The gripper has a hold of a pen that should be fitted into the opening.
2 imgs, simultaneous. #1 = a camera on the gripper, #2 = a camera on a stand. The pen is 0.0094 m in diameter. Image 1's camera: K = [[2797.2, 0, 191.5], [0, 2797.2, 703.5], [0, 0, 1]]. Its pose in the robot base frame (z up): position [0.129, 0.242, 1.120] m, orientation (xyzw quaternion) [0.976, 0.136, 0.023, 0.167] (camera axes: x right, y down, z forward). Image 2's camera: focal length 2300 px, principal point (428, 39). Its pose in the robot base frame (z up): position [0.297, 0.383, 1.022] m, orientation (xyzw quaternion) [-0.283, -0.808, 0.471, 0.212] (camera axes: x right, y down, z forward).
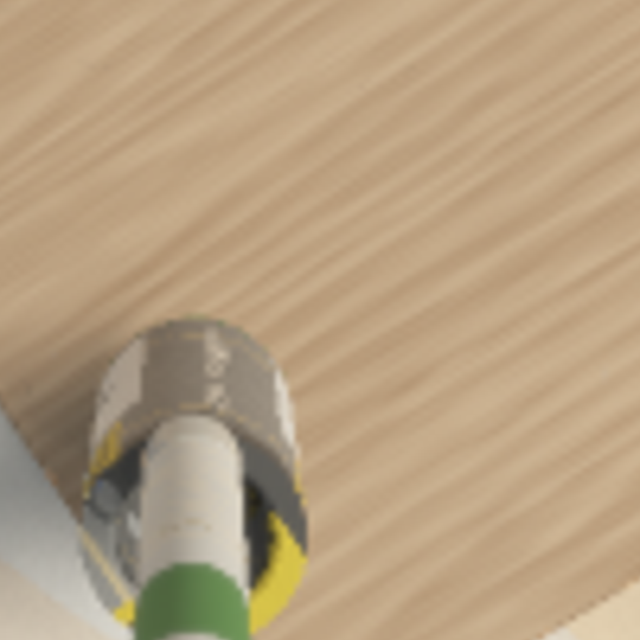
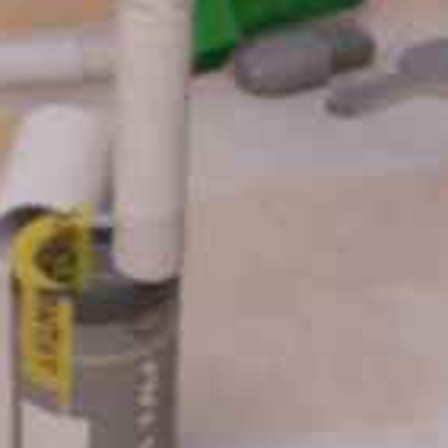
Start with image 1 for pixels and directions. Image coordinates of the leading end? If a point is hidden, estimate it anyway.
(191, 459)

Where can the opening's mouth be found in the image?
(194, 540)

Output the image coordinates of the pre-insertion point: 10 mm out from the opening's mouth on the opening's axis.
(194, 569)

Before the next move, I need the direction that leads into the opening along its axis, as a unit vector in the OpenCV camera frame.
[0.00, -0.33, 0.94]

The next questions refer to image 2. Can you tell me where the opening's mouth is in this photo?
(96, 253)

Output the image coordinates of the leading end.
(149, 266)

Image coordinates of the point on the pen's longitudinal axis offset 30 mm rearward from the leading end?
(153, 64)

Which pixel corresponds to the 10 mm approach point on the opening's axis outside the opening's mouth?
(96, 189)

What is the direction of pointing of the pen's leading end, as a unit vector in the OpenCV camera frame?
[-0.08, 0.88, 0.47]

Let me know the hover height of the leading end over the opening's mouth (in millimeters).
1.6 mm

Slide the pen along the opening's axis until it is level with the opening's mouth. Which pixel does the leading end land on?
(148, 276)

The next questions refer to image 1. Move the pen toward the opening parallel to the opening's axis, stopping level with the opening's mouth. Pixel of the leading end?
(191, 454)

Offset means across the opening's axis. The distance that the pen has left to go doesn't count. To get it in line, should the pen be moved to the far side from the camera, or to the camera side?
To the far side from the camera, 8.8 mm.

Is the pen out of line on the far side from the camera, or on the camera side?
On the camera side, 8.8 mm.
